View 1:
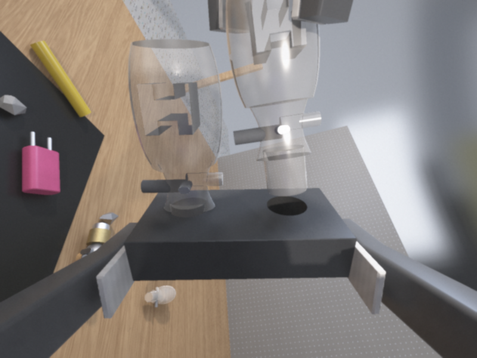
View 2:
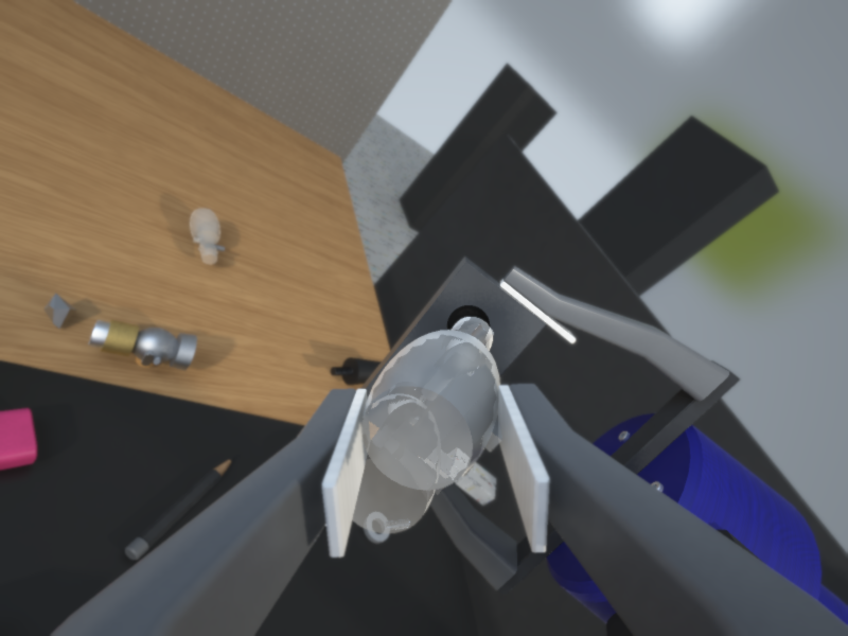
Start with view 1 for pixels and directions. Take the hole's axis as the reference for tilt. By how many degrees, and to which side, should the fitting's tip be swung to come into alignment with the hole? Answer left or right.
9 degrees, left
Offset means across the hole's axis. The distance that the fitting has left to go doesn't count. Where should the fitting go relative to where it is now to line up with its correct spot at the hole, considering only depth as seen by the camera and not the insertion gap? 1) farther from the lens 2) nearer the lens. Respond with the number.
1
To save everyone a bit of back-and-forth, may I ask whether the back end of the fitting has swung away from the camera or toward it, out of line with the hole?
Away
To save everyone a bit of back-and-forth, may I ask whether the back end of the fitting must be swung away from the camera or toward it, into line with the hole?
Toward
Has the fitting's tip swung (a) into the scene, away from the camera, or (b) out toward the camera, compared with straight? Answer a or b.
b
